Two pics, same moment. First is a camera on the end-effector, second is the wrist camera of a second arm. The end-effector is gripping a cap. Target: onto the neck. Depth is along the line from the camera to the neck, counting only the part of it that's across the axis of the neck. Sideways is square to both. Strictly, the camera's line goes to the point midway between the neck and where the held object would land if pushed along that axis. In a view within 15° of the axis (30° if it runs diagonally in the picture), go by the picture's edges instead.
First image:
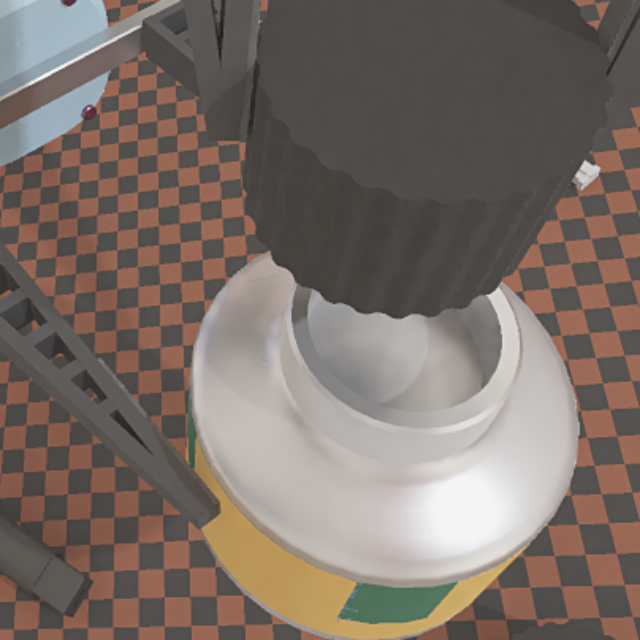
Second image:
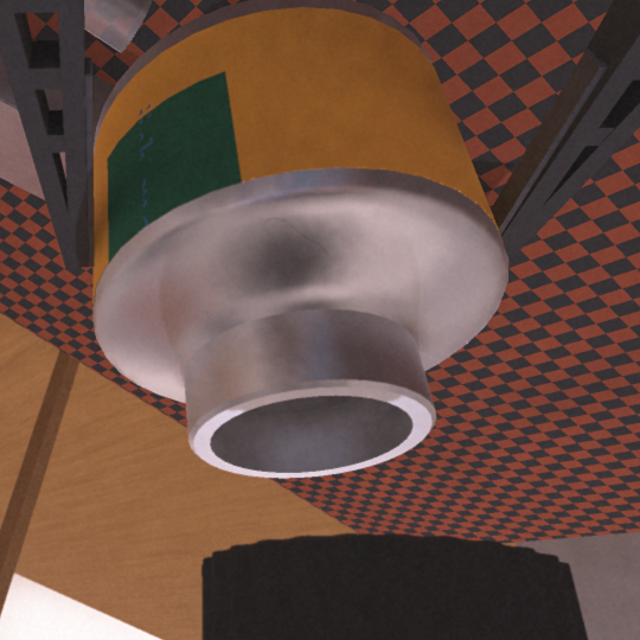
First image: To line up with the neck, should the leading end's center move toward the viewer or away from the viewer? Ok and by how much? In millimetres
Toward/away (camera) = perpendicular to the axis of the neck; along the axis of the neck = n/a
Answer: toward, 6.8 mm
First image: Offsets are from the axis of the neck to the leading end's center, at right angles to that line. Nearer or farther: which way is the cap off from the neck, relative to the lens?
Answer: Farther
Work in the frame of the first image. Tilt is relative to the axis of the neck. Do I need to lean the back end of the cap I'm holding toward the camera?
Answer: No.
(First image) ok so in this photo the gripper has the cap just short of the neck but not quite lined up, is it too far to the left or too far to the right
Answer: too far to the left
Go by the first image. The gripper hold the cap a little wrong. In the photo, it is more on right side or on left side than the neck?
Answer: Left side
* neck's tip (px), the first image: (403, 323)
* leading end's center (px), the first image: (385, 188)
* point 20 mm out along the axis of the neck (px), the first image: (430, 256)
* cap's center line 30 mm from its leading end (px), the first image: (428, 58)
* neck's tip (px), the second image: (308, 438)
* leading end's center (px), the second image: (370, 572)
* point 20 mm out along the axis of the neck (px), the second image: (329, 565)
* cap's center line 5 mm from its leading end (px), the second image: (375, 613)
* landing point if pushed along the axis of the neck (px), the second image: (337, 408)
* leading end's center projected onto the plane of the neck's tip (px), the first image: (360, 272)
